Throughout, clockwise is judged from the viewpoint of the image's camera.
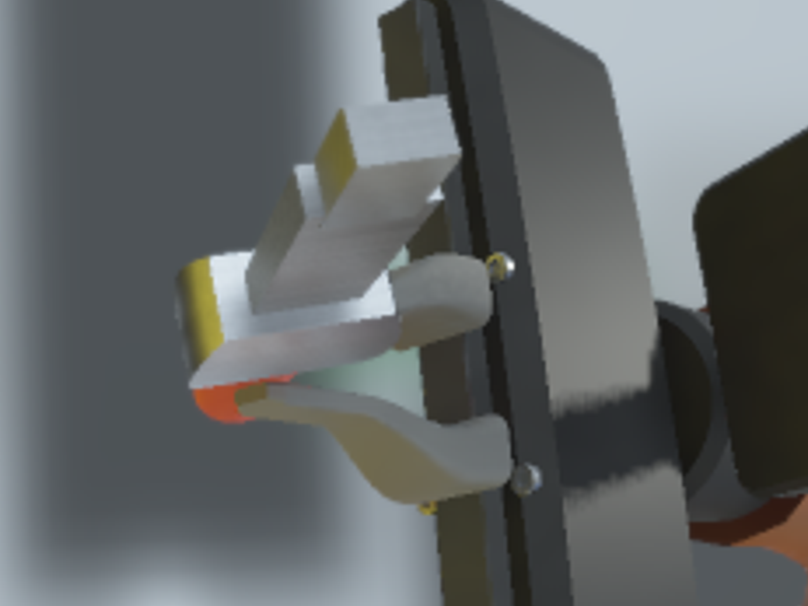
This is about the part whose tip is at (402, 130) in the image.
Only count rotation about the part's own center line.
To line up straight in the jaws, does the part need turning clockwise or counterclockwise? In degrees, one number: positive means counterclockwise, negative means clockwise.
-7
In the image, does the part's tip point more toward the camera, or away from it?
toward
